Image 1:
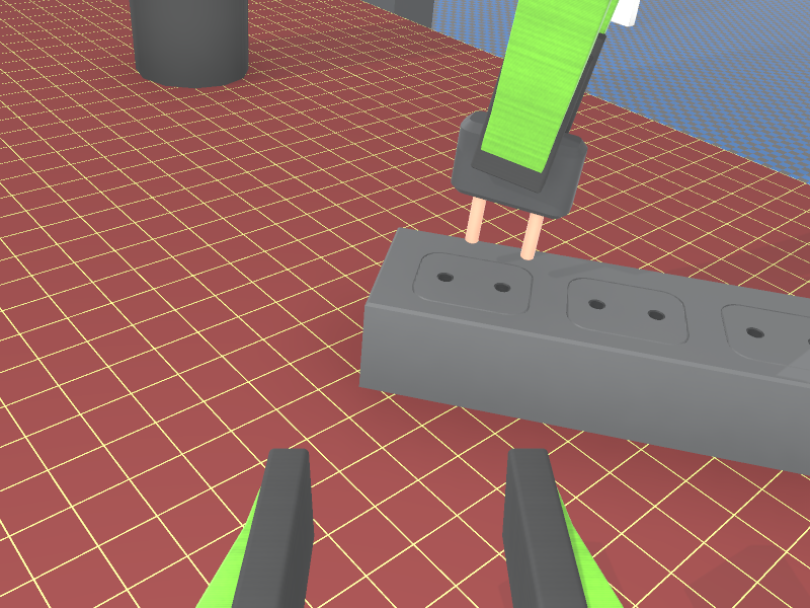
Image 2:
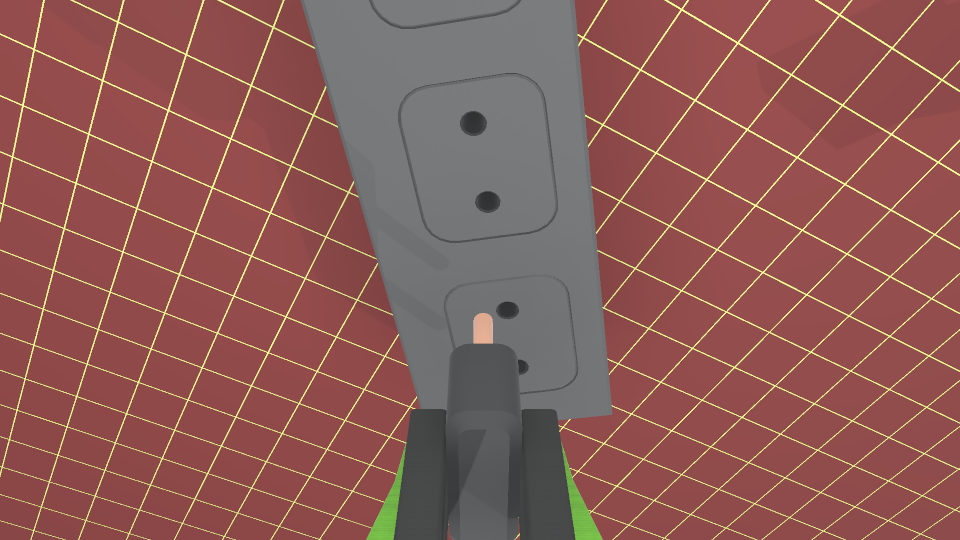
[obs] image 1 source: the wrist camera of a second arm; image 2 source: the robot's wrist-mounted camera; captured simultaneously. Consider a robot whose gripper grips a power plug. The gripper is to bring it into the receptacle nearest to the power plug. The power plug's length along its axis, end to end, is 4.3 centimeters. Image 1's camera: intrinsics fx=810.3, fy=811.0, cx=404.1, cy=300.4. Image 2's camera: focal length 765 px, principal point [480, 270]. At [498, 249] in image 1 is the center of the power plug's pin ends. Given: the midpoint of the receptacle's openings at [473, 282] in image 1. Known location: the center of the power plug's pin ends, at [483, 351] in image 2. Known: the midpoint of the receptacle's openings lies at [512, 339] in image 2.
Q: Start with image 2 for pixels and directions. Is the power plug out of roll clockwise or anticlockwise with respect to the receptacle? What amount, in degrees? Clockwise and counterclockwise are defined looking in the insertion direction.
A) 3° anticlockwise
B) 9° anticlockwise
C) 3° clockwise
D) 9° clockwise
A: D
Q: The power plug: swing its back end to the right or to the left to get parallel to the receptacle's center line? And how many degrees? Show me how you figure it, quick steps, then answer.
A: Tip at [483, 351]
30 mm back along its center line: [483, 444]
If it were straight, that would be at [481, 448]
The difference has a component of 2.3 px to the right
At about 4.88 px/mm, that's 2.3 / 4.88 = 0.5 mm
Its back end leans asin(0.5 / 30) = 1° that way, so its tip points to the left
So: Left, 1°
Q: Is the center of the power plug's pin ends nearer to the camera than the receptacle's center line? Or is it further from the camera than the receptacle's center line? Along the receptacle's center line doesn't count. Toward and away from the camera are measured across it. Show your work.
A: Image 2: tip at [483, 351], receptacle at [512, 339]
Image 1: tip at [498, 249], receptacle at [473, 282]
Let g be the gap along the axis, d the offset away from image 2's camera, and s the offset to the right in image 2
s ≈ -7.3 mm
In image 2 it looks 2.6 mm out along the axis: 0.65 g + 0.76 d + 0.02 s = 2.6
In image 1 it looks 6.4 mm across the axis (right is positive): -0.98 d - 0.18 s = 6.4
Solving: g = 10.3 mm, d = -5.2 mm
So: Nearer
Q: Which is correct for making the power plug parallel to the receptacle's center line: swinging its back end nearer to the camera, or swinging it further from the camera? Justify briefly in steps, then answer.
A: If it were straight, the power plug would be seen about 41° from end-on
It's seen about 39° from end-on
Its back end leans 41 - 39 = 2° nearer to the camera, so its tip points further from the camera
So: Further
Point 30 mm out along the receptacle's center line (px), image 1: [486, 201]
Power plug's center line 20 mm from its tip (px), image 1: [510, 195]
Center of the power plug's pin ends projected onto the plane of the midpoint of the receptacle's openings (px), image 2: [483, 324]
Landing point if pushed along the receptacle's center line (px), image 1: [494, 275]
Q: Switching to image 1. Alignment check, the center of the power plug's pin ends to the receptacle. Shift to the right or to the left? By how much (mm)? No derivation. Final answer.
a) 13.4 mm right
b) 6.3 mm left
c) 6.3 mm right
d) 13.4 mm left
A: b
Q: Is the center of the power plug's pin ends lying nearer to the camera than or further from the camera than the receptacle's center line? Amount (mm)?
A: Further, 6.3 mm
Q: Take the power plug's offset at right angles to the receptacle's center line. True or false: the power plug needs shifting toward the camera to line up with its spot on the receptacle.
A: True
